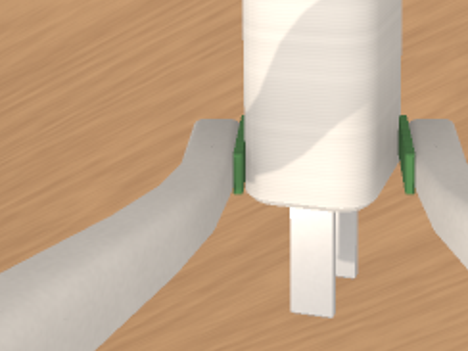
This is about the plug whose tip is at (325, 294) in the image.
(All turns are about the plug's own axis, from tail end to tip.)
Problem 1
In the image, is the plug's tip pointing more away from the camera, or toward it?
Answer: away
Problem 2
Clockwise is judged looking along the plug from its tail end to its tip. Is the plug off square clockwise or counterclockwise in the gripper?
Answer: clockwise
